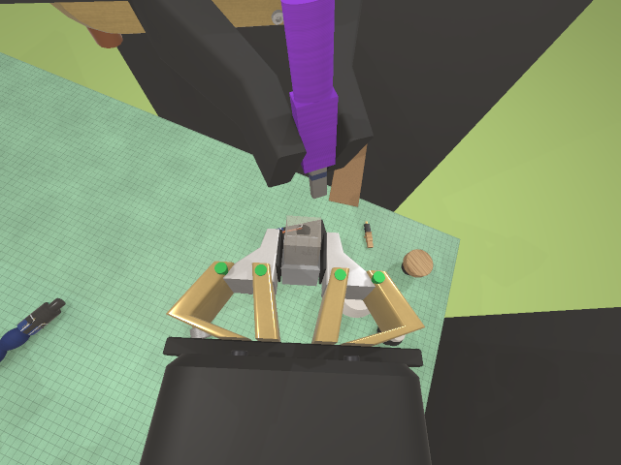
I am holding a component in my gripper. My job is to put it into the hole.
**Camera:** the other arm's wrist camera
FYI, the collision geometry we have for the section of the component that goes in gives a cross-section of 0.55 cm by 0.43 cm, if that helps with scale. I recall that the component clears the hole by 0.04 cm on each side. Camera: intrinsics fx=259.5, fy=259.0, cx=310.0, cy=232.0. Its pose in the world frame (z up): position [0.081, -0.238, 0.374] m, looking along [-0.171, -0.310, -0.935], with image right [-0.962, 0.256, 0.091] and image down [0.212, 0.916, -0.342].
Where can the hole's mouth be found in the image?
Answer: (303, 230)
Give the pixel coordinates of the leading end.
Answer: (318, 193)
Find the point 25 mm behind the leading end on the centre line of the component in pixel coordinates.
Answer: (315, 138)
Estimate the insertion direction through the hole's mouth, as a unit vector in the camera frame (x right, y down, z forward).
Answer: [-0.06, 0.55, 0.83]
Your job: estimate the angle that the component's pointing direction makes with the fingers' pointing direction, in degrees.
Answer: 70
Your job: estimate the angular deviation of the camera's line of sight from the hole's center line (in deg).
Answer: 34
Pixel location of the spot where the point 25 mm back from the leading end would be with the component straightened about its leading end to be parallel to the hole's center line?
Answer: (327, 127)
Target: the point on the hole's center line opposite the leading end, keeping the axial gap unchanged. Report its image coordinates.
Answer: (306, 190)
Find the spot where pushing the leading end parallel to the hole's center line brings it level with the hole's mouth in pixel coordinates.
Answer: (313, 233)
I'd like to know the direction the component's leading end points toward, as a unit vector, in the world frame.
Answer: [-0.13, 0.10, -0.99]
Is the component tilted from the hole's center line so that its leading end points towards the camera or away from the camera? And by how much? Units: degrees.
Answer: 10° away
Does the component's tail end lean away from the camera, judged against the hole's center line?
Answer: no
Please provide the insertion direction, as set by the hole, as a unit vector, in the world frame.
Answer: [0.04, 0.23, -0.97]
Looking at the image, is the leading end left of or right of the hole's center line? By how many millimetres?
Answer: 4.2 mm right
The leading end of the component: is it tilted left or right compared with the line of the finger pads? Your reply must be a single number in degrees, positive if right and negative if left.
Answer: +12
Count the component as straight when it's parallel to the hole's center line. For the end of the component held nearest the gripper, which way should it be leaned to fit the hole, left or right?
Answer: right
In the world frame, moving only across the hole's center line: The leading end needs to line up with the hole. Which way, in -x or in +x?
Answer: +x
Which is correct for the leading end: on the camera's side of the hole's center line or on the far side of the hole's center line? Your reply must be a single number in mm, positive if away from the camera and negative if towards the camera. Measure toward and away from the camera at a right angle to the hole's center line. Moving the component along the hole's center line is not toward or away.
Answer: -0.8
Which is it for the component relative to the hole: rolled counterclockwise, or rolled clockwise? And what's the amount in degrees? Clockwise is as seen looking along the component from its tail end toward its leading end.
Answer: 20° counterclockwise
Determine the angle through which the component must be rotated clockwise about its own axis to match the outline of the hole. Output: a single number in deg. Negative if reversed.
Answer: +20
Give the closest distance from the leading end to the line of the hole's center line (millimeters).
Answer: 4.3
